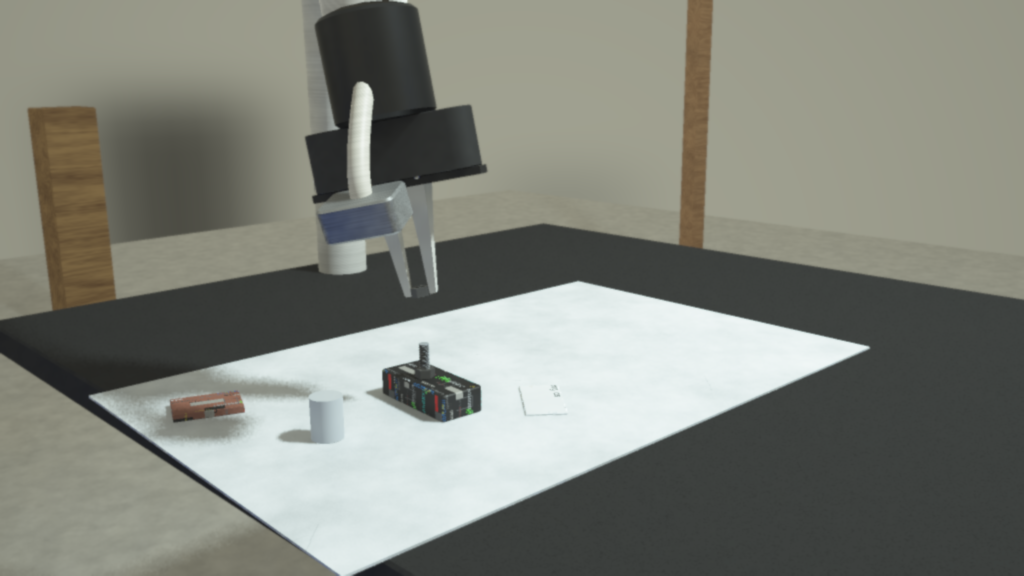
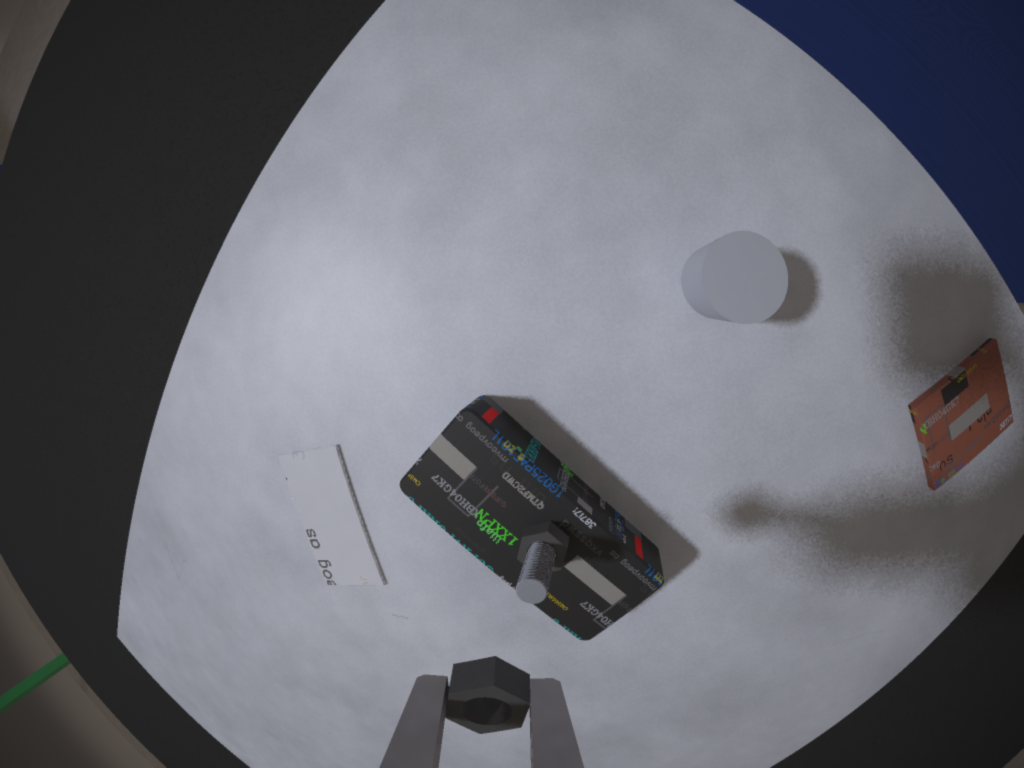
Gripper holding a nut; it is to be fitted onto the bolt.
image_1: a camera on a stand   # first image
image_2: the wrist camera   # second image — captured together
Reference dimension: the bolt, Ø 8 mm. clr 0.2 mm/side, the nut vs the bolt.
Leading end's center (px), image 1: (422, 296)
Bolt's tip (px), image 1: (423, 343)
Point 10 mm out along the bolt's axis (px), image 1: (423, 330)
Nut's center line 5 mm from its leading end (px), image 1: (420, 289)
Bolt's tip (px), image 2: (531, 592)
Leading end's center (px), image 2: (488, 681)
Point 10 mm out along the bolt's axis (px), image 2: (524, 616)
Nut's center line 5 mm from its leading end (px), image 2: (487, 703)
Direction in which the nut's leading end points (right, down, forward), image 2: [0.01, -0.24, 0.97]
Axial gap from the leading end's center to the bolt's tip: 37.1 mm
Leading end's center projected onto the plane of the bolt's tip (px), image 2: (525, 570)
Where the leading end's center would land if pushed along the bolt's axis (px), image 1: (423, 345)
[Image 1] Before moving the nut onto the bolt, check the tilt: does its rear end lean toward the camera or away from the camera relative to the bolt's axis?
Away
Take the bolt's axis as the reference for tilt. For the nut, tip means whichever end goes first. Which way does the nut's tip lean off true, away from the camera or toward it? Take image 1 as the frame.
Toward
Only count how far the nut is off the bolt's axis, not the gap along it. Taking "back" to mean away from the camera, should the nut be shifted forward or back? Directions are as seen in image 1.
back
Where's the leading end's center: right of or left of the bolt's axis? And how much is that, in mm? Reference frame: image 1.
Left, 0.2 mm
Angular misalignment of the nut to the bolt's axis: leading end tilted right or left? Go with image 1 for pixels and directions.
Right
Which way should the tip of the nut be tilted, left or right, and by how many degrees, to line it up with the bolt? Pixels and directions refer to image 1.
Left, 9 degrees
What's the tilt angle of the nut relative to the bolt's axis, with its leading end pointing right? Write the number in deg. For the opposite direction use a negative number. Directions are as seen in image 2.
-11
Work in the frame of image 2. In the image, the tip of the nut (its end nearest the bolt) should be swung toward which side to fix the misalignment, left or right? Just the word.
right
